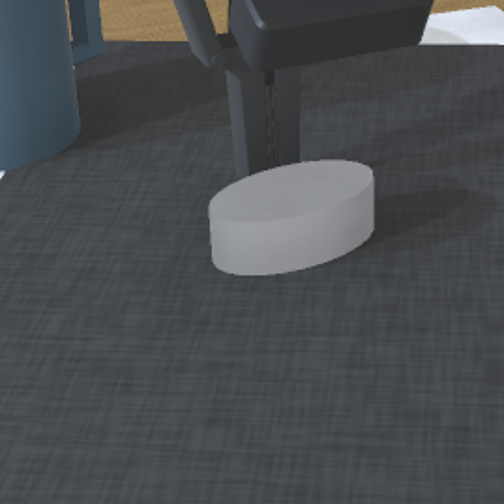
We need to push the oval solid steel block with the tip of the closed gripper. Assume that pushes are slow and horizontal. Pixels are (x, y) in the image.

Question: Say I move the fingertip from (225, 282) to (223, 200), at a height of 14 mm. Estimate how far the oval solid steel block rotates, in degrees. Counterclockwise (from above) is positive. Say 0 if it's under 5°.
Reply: -51
